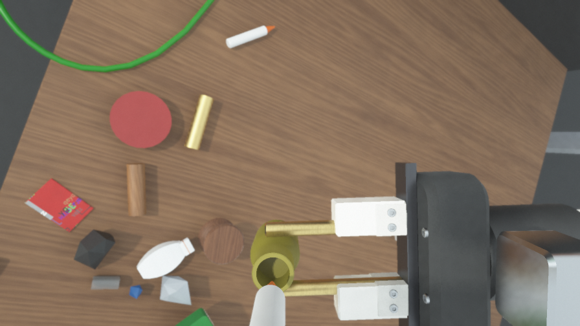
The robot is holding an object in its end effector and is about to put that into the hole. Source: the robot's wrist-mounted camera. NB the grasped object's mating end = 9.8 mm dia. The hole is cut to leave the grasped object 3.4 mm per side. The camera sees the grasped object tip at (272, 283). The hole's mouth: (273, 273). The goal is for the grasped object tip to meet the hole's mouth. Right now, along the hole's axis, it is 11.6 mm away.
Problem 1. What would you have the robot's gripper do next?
It's lined up and straight, so guide it straight in.
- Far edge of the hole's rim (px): (271, 290)
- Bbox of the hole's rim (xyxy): [256, 257, 289, 290]
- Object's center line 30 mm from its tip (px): (268, 315)
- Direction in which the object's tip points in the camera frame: [-0.01, -0.03, 1.00]
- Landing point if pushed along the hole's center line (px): (273, 273)
